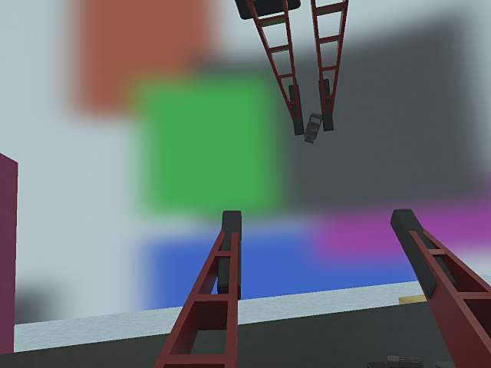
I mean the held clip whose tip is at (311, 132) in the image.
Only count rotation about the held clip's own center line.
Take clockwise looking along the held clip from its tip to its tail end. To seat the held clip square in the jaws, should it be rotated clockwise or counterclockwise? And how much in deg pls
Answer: 24° counterclockwise
